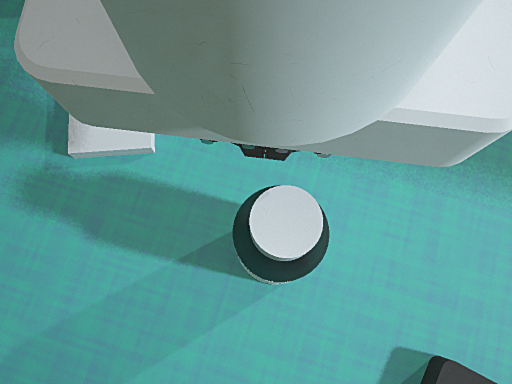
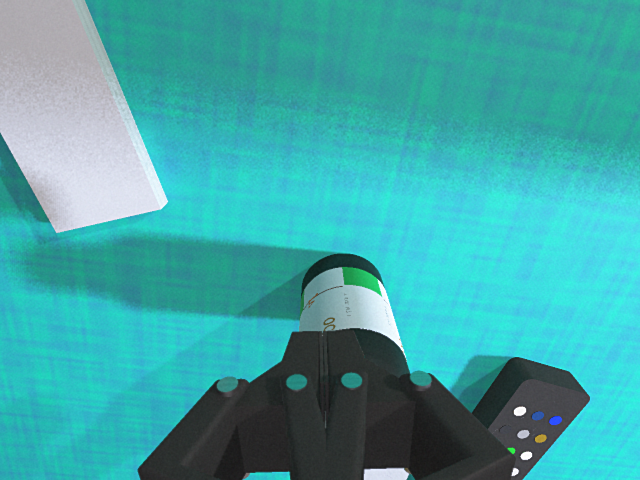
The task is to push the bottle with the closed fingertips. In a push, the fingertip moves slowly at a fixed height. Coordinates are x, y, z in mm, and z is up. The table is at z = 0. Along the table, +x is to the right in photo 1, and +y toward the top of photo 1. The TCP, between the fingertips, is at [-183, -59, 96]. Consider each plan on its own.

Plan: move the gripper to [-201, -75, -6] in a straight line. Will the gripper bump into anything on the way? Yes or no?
Yes

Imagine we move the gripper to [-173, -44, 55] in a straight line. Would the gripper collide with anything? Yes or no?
No
